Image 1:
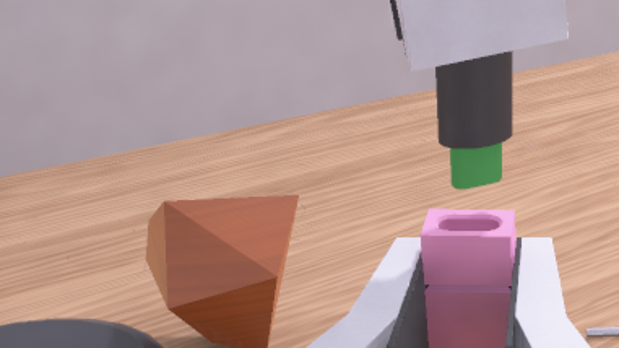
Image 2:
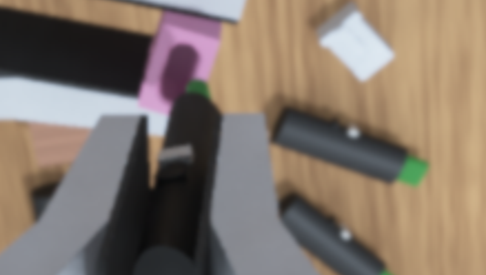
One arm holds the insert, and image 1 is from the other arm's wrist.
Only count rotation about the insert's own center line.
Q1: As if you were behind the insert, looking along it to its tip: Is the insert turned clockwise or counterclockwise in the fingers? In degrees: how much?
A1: counterclockwise, 11 deg

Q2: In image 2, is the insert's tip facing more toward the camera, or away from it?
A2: away

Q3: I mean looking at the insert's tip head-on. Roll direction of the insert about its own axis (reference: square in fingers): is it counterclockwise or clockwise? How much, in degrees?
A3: clockwise, 11 deg

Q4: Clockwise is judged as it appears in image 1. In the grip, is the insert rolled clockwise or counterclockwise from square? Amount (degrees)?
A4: counterclockwise, 11 deg
